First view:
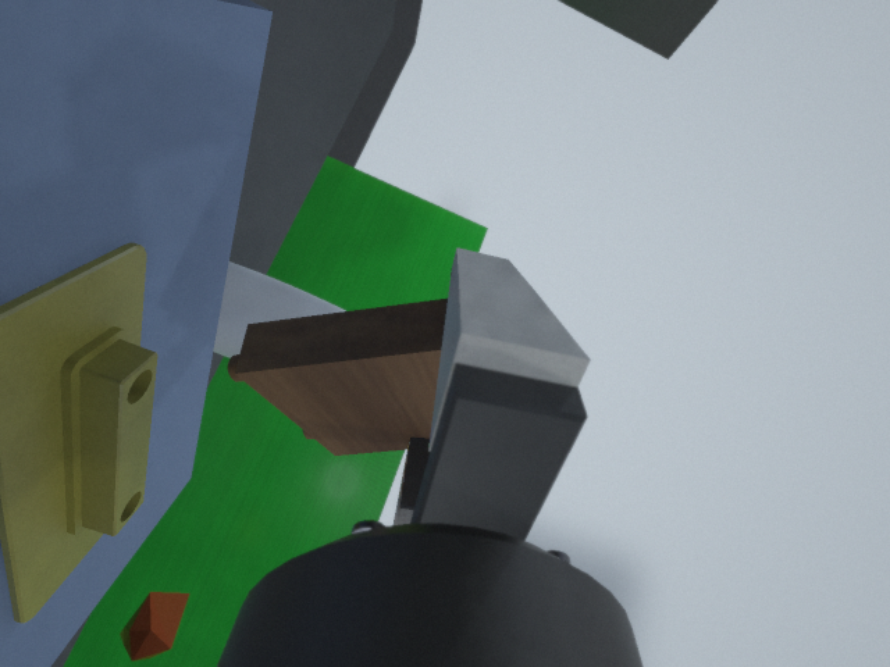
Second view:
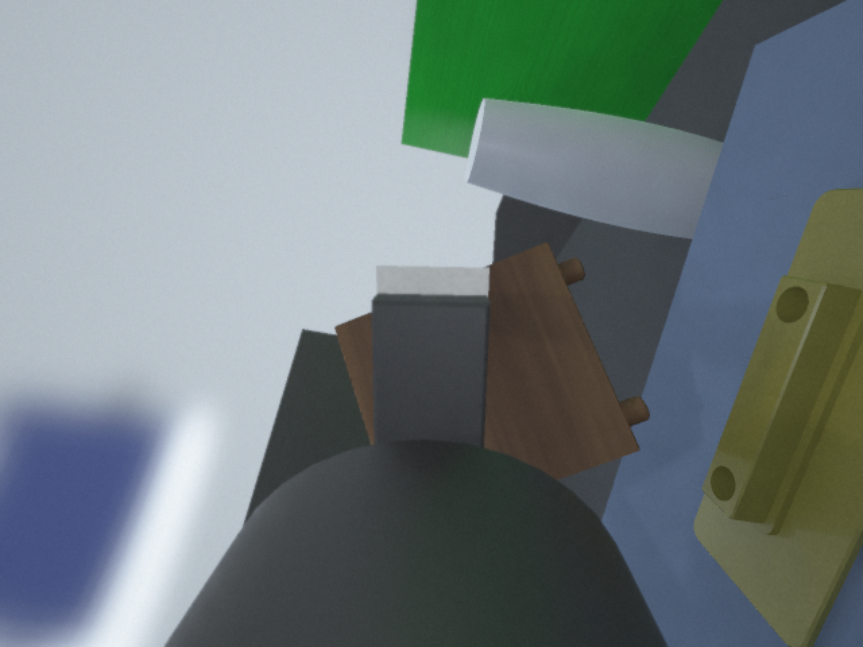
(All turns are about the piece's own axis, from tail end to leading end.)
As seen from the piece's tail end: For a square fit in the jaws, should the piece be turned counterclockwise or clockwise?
clockwise
